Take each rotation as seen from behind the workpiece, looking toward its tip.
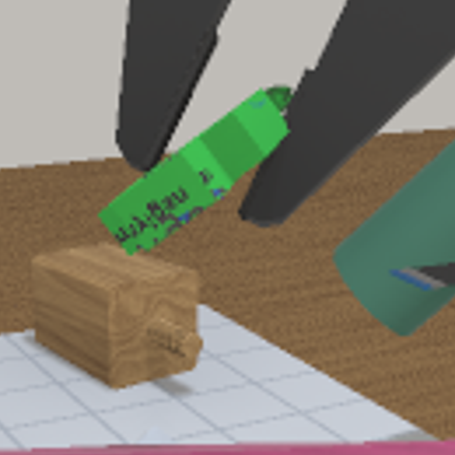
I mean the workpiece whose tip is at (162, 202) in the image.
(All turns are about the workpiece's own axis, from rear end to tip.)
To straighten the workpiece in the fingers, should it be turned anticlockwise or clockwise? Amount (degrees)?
29° clockwise
